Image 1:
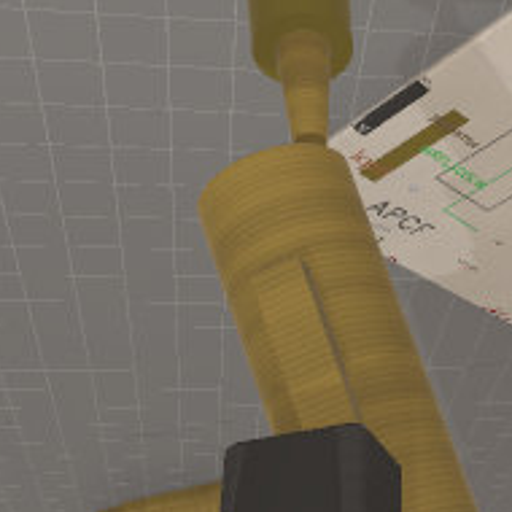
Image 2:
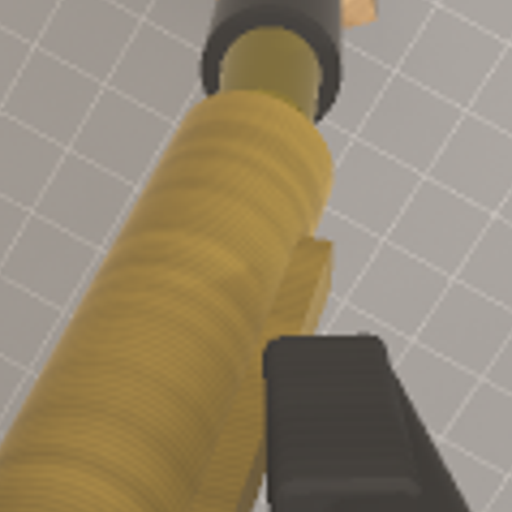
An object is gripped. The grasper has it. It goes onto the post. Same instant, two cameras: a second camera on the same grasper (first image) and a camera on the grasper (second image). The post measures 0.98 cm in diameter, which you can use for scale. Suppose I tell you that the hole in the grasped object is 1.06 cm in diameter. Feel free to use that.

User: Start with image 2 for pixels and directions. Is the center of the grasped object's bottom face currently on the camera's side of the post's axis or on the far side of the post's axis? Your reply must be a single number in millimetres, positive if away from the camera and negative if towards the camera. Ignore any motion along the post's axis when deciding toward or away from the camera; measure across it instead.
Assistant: -3.6
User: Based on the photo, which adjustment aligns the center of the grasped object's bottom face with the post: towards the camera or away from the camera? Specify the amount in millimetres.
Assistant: 3.6 mm away
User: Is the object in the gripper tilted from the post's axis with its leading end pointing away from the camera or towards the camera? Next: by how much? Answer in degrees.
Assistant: 12° towards
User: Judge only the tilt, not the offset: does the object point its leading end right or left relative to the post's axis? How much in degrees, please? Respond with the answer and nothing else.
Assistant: 11° right
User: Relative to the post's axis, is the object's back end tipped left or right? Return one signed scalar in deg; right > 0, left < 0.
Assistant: -11
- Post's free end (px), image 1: (310, 144)
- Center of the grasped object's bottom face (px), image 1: (273, 188)
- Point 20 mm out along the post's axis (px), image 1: (327, 353)
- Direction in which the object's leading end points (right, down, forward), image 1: [-0.34, -0.92, 0.21]
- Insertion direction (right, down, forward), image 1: [-0.10, -0.92, 0.37]
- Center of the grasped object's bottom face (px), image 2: (254, 160)
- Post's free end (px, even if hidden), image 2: (255, 184)
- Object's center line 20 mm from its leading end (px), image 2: (178, 322)
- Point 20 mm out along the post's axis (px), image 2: (239, 304)
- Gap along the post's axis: 3.4 mm
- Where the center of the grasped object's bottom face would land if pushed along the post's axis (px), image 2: (256, 143)
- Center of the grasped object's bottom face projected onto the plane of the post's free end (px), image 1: (271, 155)
